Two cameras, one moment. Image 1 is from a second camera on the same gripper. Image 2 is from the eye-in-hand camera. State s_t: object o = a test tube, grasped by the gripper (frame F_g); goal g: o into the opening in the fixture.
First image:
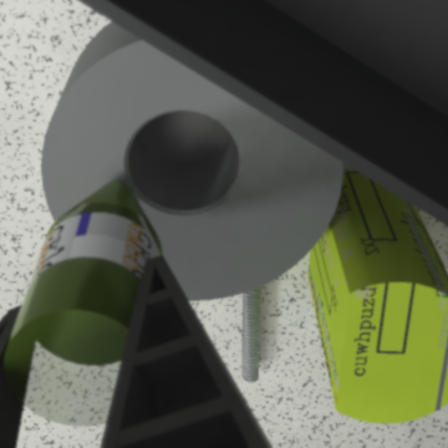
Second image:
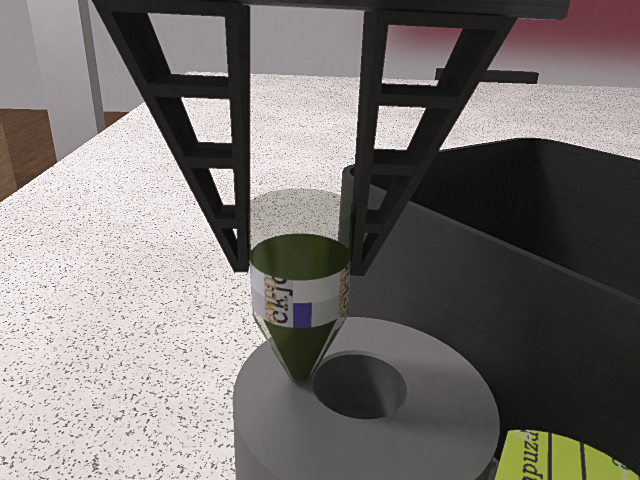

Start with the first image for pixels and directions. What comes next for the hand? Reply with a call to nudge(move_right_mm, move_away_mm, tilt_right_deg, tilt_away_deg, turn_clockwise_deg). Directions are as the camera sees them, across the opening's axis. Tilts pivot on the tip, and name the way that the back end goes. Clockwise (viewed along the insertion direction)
nudge(14.0, -7.9, 1, -2, 0)
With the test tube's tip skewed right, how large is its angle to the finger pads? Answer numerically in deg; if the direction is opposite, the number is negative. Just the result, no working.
+1
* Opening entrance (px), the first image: (183, 163)
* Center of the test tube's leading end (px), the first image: (117, 190)
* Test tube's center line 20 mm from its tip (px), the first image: (103, 250)
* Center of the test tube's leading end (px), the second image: (300, 376)
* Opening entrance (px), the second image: (360, 381)
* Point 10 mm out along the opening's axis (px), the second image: (363, 351)
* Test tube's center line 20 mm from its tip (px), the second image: (300, 313)
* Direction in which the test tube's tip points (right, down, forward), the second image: [-0.02, 0.90, 0.44]
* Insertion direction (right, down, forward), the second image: [-0.04, 0.91, 0.42]
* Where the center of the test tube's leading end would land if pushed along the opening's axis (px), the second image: (300, 380)
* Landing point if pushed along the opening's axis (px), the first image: (117, 187)
